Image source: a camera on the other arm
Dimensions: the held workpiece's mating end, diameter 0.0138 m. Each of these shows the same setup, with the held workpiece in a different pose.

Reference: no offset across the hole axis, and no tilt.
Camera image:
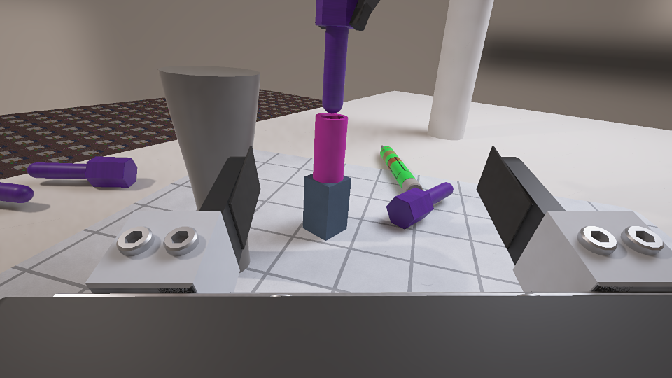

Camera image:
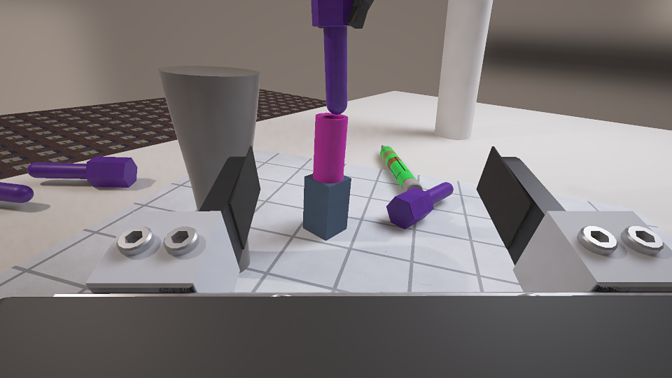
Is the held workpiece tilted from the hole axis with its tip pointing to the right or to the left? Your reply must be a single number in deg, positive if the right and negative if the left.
5

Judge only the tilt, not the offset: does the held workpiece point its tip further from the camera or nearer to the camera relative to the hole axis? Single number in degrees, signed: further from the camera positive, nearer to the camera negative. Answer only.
3

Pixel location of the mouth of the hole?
(331, 116)

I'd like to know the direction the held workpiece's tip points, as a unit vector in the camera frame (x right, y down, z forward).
[0.02, 0.89, 0.45]

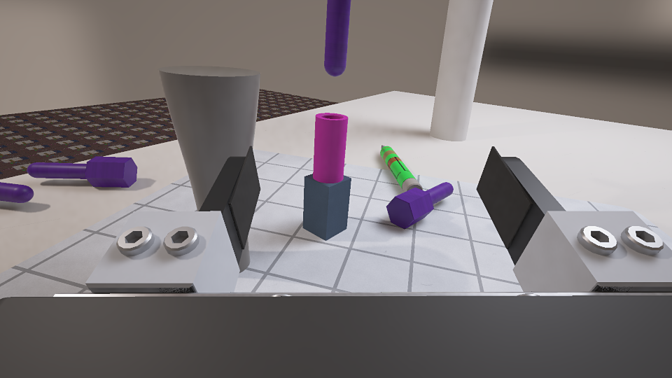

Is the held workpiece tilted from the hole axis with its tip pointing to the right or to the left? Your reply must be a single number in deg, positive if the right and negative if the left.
0

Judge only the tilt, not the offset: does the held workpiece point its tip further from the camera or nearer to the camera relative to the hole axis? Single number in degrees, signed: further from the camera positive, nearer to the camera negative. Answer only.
0

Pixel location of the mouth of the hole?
(331, 116)

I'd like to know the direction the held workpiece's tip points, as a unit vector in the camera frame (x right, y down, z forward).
[-0.07, 0.91, 0.40]

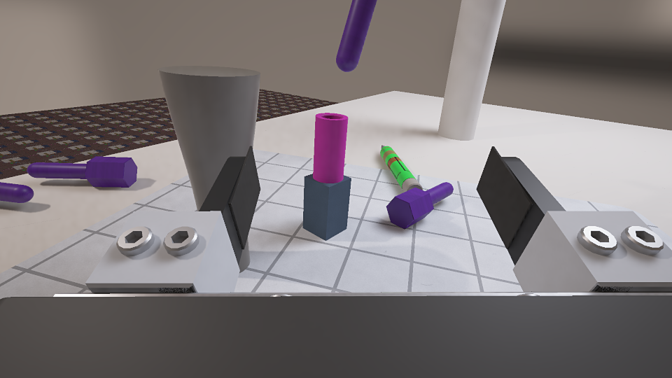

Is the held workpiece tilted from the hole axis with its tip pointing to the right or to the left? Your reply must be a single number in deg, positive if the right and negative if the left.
-13

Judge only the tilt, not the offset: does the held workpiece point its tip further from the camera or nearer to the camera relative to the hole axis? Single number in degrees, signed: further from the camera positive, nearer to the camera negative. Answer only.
-11

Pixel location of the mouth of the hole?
(331, 116)

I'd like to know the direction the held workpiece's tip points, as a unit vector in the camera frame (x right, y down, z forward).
[-0.29, 0.93, 0.21]

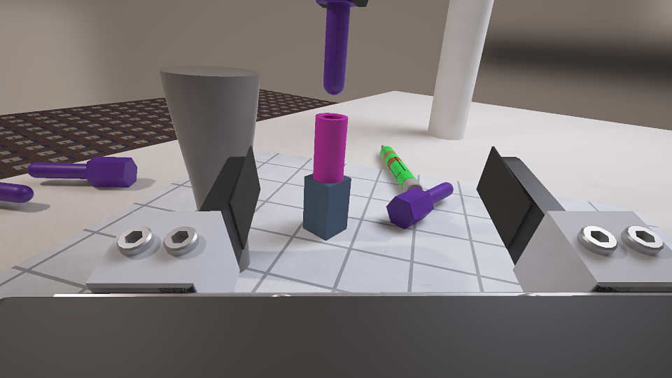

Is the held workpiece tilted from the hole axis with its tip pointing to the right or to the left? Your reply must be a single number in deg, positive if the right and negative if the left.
0

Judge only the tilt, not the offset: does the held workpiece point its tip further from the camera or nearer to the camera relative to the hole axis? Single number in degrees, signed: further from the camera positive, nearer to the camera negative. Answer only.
0

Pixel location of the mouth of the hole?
(331, 116)

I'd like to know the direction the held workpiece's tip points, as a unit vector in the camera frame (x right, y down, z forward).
[-0.07, 0.91, 0.40]

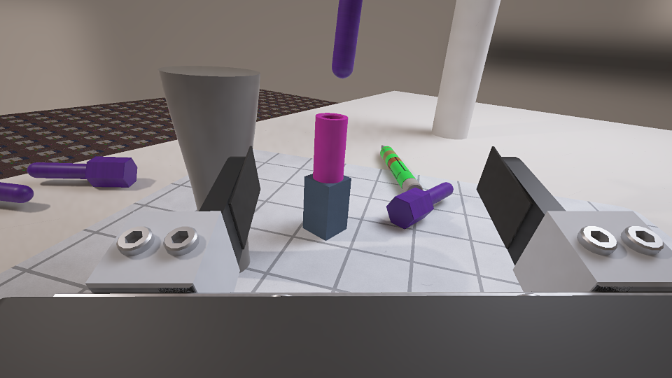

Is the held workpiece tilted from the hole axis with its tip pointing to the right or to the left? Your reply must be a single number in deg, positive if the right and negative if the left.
-3

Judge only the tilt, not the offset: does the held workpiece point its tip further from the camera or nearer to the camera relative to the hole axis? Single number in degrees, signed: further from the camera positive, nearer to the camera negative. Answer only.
-3

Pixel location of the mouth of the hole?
(331, 116)

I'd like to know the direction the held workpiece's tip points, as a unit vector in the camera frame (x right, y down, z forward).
[-0.13, 0.93, 0.35]

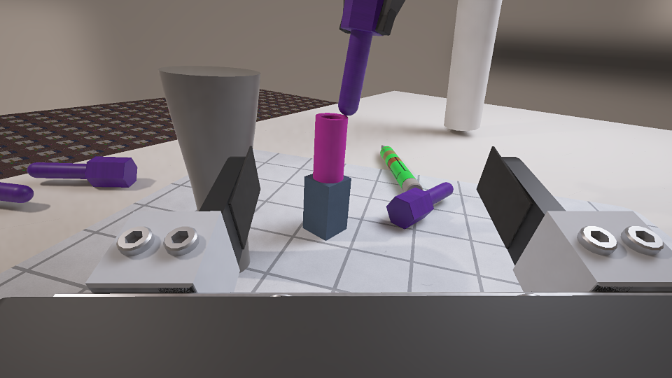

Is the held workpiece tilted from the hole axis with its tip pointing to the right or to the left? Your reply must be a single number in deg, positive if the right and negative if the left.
-6

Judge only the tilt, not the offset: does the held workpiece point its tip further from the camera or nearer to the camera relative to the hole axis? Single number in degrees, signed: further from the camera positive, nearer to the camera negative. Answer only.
-2

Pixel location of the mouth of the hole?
(331, 116)

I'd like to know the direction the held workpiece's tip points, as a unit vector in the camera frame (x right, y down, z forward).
[-0.18, 0.92, 0.36]

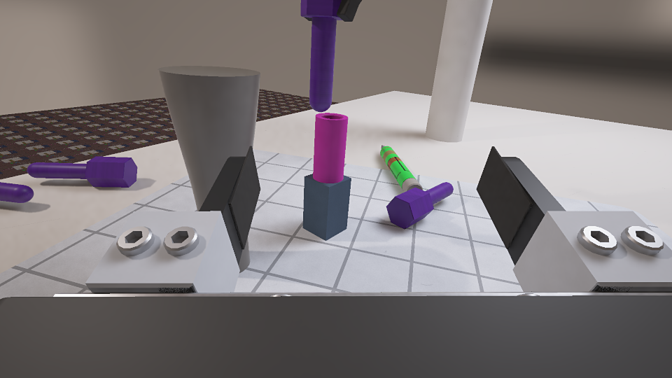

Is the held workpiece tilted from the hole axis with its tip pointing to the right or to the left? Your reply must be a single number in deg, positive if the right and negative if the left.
0

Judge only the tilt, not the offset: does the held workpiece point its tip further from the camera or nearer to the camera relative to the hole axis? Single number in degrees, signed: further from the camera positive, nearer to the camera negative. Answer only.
0

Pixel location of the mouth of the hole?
(331, 116)

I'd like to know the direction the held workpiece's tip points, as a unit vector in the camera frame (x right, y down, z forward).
[-0.07, 0.91, 0.40]
